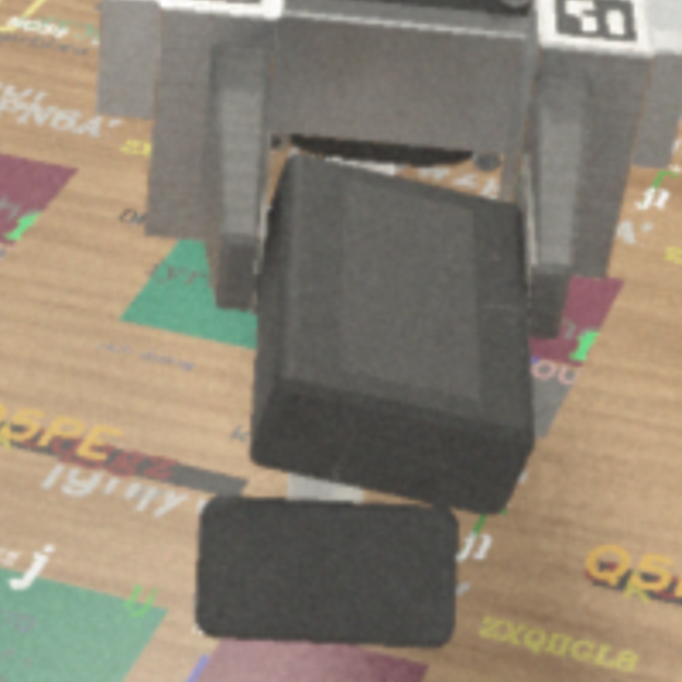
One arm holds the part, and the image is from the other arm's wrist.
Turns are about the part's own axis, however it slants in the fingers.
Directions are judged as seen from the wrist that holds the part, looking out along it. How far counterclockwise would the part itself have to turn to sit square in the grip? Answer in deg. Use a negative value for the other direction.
-10
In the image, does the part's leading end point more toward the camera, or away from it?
toward
